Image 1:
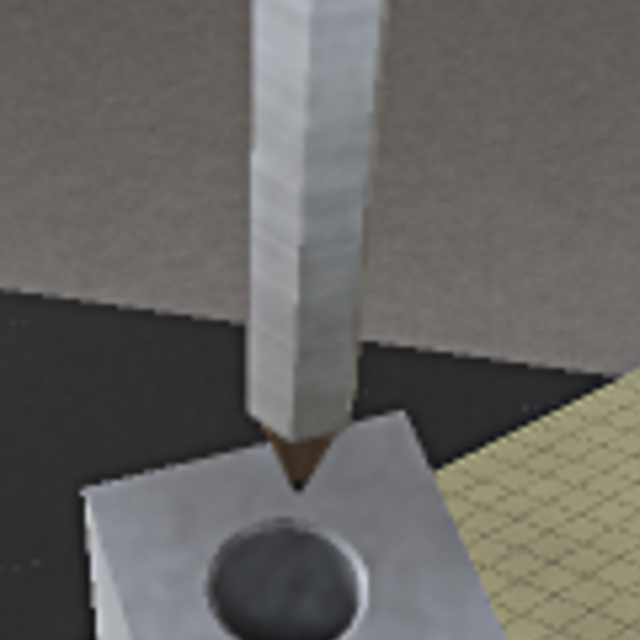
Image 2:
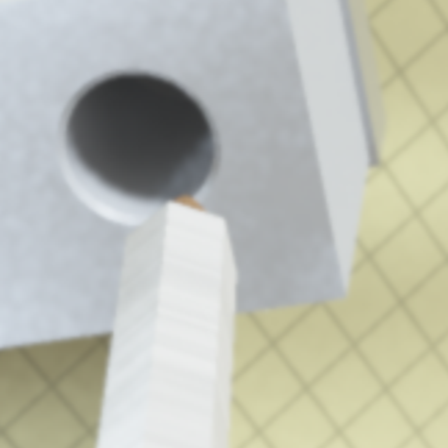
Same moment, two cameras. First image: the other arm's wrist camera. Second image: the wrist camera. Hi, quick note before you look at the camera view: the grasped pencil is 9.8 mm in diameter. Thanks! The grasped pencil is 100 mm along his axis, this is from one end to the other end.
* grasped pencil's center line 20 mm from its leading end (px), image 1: (305, 335)
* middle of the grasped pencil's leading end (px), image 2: (186, 198)
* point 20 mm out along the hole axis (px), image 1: (297, 463)
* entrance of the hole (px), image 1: (287, 586)
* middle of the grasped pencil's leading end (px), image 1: (297, 488)
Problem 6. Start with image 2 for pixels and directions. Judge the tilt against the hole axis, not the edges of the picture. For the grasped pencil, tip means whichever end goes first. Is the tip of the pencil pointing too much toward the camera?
No
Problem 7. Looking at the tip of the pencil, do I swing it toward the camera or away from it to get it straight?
Toward
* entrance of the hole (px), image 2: (138, 148)
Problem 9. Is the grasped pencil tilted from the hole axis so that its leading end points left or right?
left
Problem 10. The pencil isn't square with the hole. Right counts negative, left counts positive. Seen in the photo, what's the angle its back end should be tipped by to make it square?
5°
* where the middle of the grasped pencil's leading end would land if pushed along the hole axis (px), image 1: (293, 536)
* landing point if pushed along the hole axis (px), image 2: (197, 163)
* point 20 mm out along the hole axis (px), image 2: (105, 237)
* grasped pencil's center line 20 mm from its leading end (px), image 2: (177, 294)
